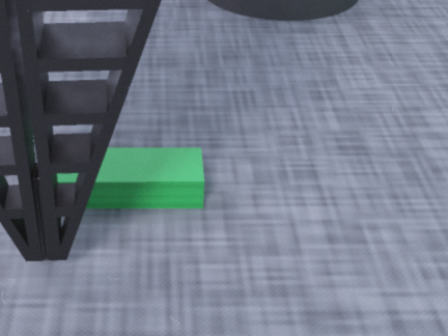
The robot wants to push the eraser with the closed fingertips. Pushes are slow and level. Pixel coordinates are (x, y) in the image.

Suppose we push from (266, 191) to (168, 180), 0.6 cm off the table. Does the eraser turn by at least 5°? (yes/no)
no
